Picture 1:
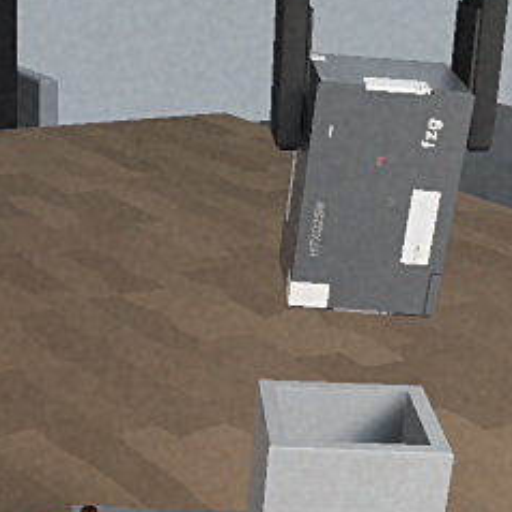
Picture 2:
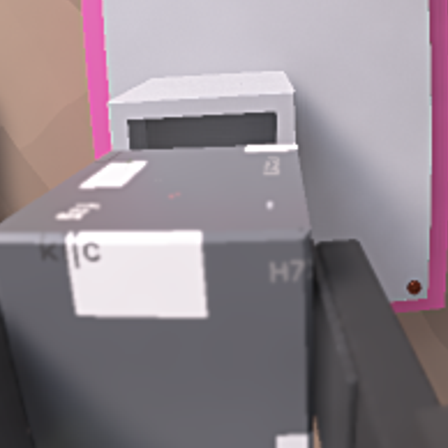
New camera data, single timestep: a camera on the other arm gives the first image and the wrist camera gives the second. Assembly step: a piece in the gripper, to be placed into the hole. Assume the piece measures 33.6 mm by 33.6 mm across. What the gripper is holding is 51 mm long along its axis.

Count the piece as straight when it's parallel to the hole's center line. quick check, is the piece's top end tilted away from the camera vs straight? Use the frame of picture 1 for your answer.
no
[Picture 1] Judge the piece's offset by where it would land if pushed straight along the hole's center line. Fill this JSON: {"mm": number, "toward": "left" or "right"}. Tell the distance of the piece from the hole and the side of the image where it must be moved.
{"mm": 2.9, "toward": "right"}
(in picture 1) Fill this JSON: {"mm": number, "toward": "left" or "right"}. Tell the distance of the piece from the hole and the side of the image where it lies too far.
{"mm": 2.9, "toward": "left"}
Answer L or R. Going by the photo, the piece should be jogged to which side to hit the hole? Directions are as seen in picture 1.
R
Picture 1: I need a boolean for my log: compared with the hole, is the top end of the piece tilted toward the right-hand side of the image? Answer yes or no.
yes
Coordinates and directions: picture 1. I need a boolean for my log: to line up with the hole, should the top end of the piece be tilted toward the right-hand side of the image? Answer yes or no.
no
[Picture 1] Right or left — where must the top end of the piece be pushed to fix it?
It must be pushed to the left.
